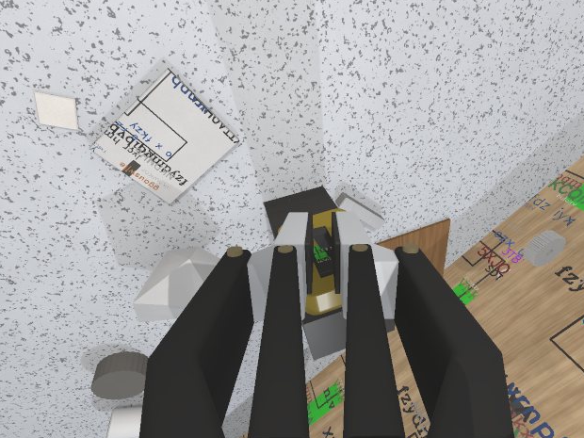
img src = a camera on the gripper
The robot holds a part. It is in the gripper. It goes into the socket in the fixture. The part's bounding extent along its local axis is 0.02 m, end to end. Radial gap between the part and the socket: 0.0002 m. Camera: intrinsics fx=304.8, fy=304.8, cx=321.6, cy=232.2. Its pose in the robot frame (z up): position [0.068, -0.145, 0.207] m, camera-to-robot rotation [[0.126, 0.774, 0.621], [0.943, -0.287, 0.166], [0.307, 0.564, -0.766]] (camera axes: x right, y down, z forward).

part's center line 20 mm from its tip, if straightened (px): [324, 215]

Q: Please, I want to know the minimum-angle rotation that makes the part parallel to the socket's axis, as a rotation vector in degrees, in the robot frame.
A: [0, -21, -15]
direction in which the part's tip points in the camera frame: [0.25, 0.43, 0.87]

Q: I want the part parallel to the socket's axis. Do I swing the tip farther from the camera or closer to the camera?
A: closer

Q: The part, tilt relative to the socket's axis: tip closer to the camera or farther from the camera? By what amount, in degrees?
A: farther, 24°

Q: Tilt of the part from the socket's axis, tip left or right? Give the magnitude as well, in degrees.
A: right, 10°

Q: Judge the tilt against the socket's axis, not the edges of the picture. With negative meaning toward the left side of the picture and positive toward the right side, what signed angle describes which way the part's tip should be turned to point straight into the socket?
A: -10°
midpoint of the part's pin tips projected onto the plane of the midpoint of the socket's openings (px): [329, 250]

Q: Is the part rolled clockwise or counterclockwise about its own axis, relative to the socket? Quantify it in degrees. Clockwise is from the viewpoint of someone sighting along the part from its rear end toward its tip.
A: Can't tell exactly from this view: somewhere between 56° clockwise and 5° clockwise. I'd look again from closer, or from another side.
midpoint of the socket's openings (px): [328, 249]
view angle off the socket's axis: 48°

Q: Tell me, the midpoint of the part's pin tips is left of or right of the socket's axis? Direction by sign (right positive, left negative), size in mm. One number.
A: 1

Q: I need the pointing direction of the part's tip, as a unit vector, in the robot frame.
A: [0.90, 0.26, -0.35]

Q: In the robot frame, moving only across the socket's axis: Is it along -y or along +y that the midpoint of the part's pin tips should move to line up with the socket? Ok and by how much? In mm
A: 0 mm
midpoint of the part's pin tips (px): [329, 249]

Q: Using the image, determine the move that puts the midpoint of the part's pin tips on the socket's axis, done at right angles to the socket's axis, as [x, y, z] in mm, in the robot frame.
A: [0.0, -0.5, -0.4]
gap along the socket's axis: 1 mm
